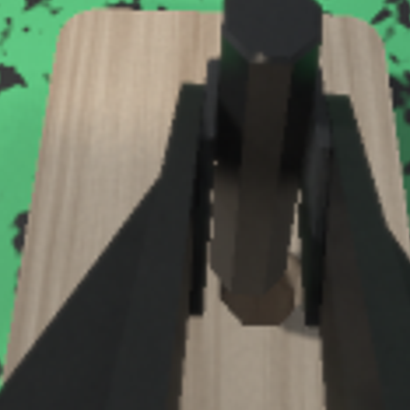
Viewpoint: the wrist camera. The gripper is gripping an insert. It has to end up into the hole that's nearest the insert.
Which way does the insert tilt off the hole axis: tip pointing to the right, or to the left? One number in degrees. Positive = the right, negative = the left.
0
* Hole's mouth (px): [260, 279]
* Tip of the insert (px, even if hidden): [248, 256]
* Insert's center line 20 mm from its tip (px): [256, 171]
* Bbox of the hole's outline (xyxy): [218, 235, 302, 326]
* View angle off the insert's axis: 23 degrees
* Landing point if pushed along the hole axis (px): [245, 277]
